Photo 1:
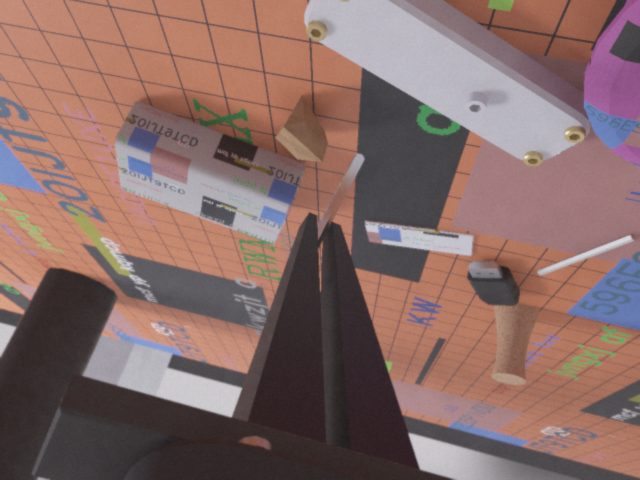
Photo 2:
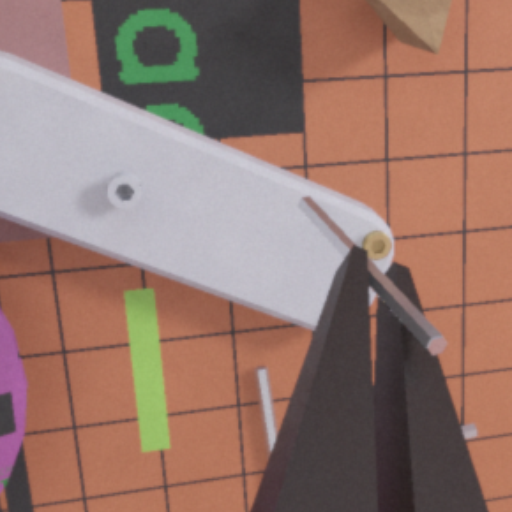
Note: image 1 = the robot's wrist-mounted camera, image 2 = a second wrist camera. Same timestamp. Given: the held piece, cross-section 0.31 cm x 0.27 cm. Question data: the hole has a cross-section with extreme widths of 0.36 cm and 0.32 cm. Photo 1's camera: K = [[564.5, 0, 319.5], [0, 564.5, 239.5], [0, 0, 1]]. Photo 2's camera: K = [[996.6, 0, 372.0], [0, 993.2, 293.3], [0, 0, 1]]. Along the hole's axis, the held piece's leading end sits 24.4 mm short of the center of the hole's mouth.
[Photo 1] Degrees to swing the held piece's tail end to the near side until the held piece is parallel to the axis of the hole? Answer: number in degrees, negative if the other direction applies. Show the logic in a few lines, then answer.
Tip at (359, 156)
20 mm back along its center line: (333, 207)
If it were straight, that would be at (342, 215)
The difference has a component of 5.1 px to the near side
At about 1.89 px/mm, that's 5.1 / 1.89 = 2.7 mm
Its tail end leans asin(2.7 / 20) = 8° that way, so its tip points to the far side
Answer: -8
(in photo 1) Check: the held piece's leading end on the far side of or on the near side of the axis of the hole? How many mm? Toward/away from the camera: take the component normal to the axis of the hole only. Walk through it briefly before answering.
Photo 1: tip at (359, 156), hole at (475, 108)
Photo 2: tip at (305, 203), hole at (124, 192)
Let g be the gap along the axis, d the offset away from photo 1's camera, and s the offset to the right in photo 1
s ≈ -29.2 mm
In photo 1 it looks 17.0 mm out along the axis: 0.74 g + 0.67 d + 0.07 s = 17.0
In photo 2 it looks 5.1 mm out along the axis: 0.23 g - 0.97 d - 0.04 s = 5.1
Solving: g = 24.2 mm, d = 1.7 mm
Answer: Far side, 1.7 mm
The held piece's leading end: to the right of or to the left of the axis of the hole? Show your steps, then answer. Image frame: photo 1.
Tip at (359, 156), hole at (475, 108)
Gap along the axis ≈ 24.4 mm
Pushed straight in, it lands at (377, 93)
Its miss has a component of 98.2 px left
Scale that way ≈ 3.37 px/mm
Offset = 98.2 / 3.37 = 29.1 mm
Answer: Left
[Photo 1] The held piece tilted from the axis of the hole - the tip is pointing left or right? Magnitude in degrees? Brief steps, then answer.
Tip at (359, 156)
20 mm back along its center line: (333, 207)
If it were straight, that would be at (342, 215)
The difference has a component of 10.1 px left
At about 3.72 px/mm, that's 10.1 / 3.72 = 2.7 mm
Its tail end leans asin(2.7 / 20) = 8° that way, so its tip points right
Answer: Right, 8°
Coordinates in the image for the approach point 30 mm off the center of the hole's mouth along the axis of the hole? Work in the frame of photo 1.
(460, 191)
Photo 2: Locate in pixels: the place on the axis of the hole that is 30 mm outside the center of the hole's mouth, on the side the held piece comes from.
(130, 236)
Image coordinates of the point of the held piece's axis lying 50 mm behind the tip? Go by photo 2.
(434, 343)
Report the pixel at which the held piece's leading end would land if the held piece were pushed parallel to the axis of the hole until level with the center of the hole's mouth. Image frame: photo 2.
(280, 172)
